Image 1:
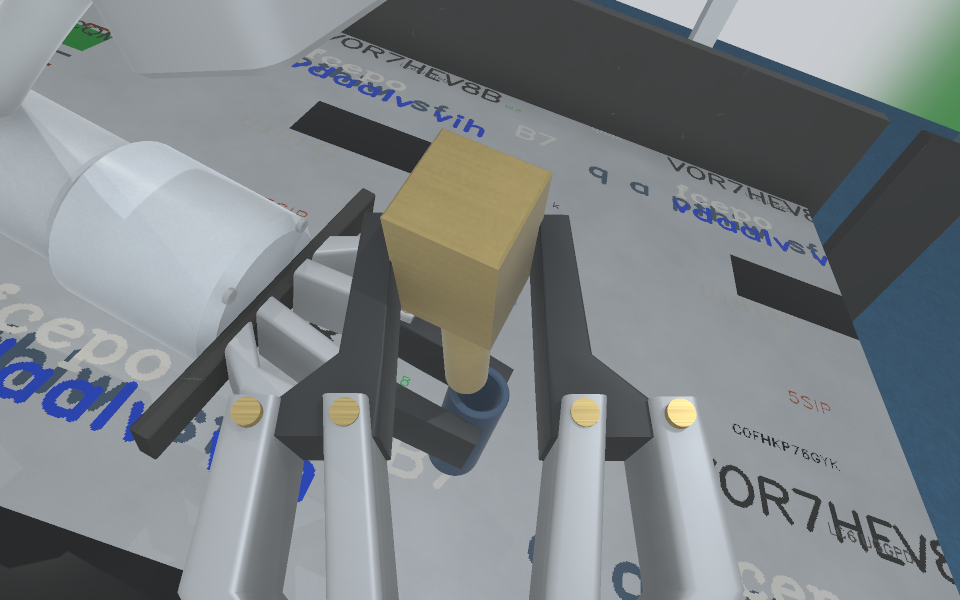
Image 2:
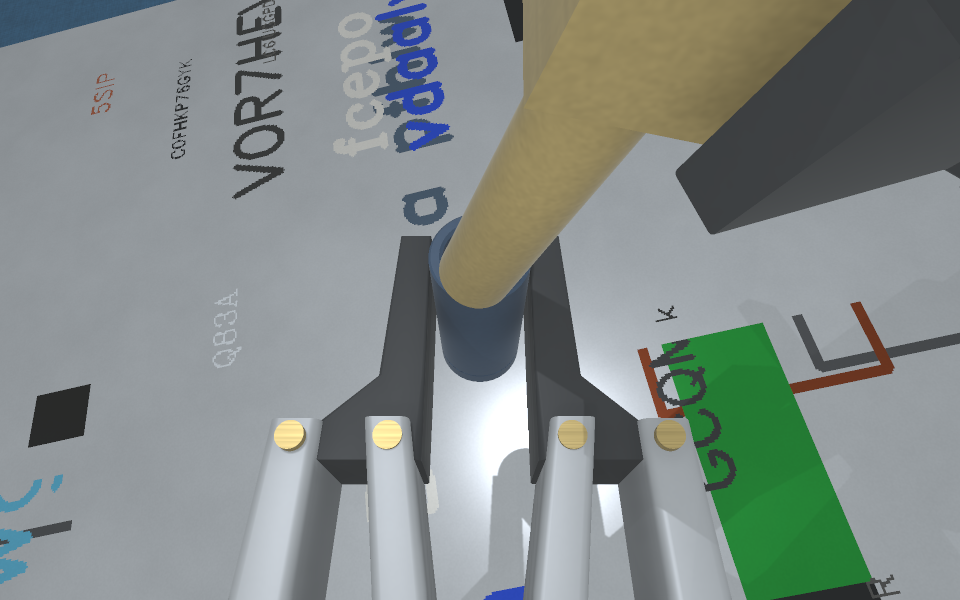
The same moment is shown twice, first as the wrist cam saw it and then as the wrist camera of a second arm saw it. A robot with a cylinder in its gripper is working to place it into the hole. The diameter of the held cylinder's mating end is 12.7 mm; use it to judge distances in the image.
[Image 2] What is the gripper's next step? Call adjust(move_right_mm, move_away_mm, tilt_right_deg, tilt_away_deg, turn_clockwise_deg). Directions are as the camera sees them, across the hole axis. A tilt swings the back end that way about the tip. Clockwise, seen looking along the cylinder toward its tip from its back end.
adjust(0.8, 5.6, -15, 5, 0)
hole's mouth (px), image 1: (479, 389)
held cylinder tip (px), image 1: (466, 373)
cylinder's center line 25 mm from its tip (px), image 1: (466, 341)
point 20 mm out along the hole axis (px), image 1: (495, 354)
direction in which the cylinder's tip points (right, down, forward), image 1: [-0.02, 0.44, 0.90]
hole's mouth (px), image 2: (479, 255)
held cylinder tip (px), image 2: (475, 273)
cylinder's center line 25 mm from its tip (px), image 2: (524, 199)
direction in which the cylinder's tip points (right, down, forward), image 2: [-0.26, 0.35, 0.90]
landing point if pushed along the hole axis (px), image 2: (475, 282)
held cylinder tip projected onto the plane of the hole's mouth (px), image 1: (464, 379)
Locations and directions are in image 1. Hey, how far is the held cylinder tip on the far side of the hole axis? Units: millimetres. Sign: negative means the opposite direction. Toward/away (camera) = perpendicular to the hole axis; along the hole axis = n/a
1.3
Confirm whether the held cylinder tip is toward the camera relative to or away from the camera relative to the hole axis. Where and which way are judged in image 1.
away
